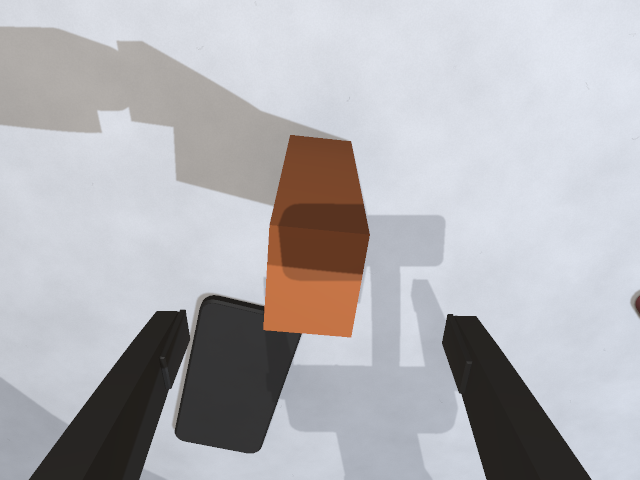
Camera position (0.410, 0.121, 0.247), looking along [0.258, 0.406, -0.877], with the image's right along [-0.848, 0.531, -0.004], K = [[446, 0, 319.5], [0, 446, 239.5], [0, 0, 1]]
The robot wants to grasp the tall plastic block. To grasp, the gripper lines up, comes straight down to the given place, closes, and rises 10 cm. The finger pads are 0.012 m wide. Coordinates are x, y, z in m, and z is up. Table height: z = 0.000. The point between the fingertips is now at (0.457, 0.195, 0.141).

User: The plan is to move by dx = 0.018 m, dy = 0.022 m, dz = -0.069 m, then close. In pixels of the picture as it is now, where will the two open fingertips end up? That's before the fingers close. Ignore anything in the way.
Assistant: (229, 276) and (394, 278)

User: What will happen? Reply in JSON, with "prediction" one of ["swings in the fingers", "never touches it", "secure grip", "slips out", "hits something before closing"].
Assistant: {"prediction": "secure grip"}
